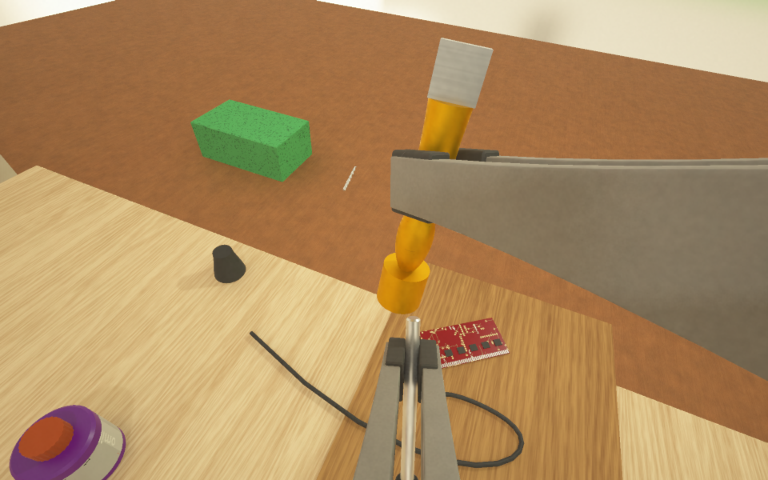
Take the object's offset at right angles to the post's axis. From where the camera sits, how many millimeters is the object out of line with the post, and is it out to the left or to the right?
5.5 mm, to the left
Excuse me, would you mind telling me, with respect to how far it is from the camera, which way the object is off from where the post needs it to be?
Too near the camera
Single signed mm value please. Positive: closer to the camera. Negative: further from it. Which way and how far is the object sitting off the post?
7.3
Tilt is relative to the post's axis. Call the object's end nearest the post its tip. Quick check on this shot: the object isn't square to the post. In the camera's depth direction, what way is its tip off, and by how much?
Away from the camera, 26°
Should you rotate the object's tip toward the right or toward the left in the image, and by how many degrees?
Toward the right, 10°
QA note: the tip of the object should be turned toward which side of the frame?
Right
